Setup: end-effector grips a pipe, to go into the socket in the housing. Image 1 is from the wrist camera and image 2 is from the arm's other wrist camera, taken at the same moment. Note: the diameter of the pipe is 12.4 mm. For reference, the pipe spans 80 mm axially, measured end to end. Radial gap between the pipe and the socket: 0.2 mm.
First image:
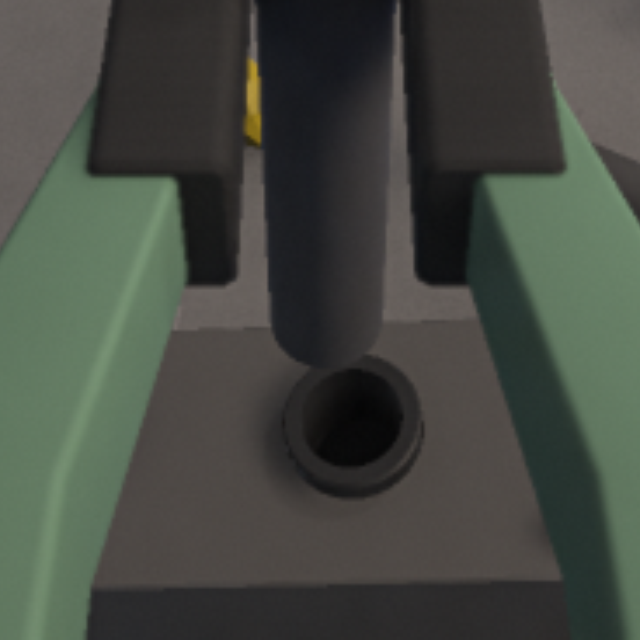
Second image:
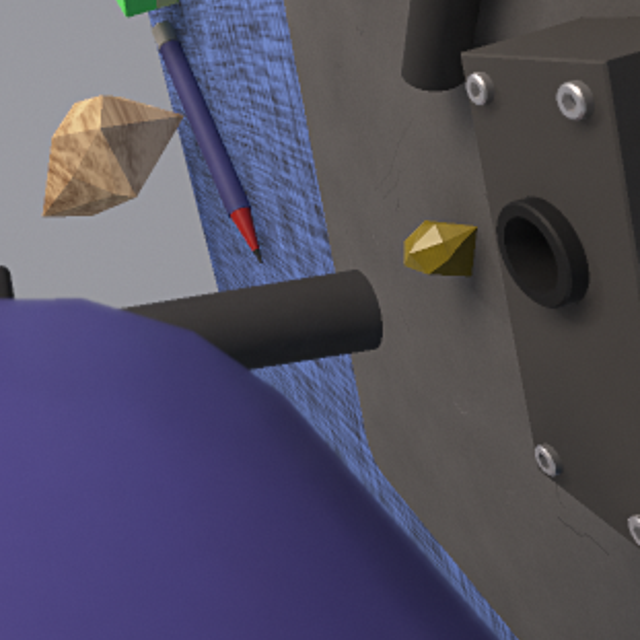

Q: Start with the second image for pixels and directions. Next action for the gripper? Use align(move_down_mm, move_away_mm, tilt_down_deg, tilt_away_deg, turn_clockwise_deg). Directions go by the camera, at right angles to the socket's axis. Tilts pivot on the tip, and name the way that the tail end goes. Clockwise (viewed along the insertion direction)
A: align(-1.1, 3.0, 6, 3, 0)
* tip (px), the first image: (326, 315)
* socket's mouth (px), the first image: (351, 417)
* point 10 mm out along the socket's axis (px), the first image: (342, 374)
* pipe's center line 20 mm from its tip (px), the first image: (326, 205)
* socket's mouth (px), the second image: (529, 255)
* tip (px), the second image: (363, 309)
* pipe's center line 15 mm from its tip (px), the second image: (266, 325)
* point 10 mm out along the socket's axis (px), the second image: (466, 272)
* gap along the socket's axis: 28.0 mm
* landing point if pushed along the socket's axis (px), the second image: (542, 259)
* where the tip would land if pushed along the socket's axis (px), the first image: (353, 441)

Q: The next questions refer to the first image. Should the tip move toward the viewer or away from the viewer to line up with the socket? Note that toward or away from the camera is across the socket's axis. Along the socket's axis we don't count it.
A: away

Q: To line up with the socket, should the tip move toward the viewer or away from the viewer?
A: away
